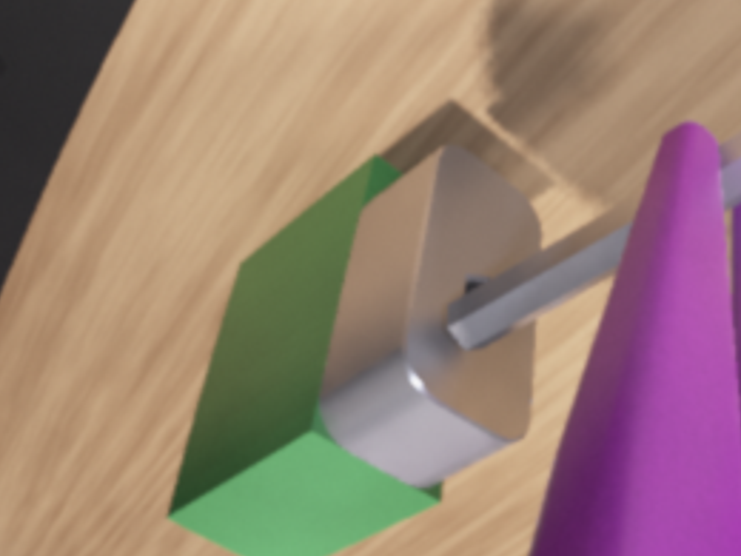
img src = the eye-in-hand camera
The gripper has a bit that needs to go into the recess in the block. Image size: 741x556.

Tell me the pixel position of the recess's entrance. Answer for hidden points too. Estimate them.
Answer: (486, 301)

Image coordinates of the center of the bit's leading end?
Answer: (461, 328)

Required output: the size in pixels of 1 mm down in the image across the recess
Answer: 7.0

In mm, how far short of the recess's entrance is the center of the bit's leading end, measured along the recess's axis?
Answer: 2.0 mm

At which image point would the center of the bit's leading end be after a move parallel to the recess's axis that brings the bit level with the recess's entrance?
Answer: (451, 334)

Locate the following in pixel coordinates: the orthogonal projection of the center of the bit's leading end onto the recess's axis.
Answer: (495, 295)

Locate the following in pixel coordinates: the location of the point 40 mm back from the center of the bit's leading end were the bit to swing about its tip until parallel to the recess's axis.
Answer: (689, 184)

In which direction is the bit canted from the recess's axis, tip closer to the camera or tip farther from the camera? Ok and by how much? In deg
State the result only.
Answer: closer, 10°

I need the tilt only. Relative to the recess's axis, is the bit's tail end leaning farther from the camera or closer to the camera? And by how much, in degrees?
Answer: farther, 10°

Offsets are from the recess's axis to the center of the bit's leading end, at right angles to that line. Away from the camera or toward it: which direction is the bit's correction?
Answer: Away from the camera.

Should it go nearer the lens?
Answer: No
